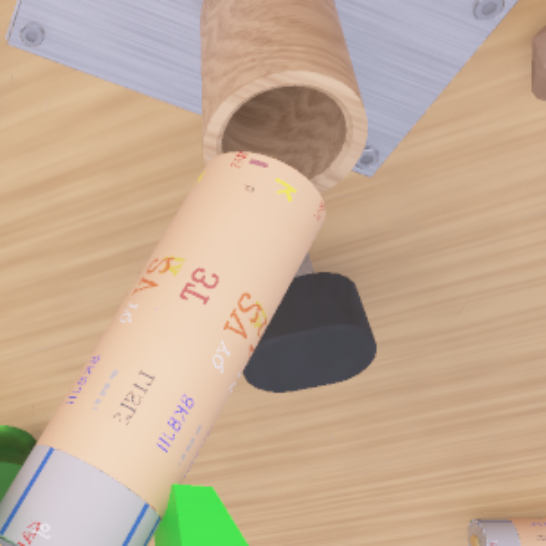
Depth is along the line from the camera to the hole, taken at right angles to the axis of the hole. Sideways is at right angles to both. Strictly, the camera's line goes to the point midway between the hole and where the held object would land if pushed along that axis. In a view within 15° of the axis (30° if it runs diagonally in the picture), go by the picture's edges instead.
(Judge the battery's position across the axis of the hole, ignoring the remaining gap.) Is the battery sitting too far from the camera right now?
No
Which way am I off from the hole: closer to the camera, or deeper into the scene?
Closer to the camera.
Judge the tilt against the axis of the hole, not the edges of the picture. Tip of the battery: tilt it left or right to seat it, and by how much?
Left by 29°
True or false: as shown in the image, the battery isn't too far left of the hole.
False
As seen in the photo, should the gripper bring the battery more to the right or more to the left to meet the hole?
It should bring it more to the right.
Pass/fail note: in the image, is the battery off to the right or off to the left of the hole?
Off to the left
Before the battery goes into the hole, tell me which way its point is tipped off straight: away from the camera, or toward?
Toward
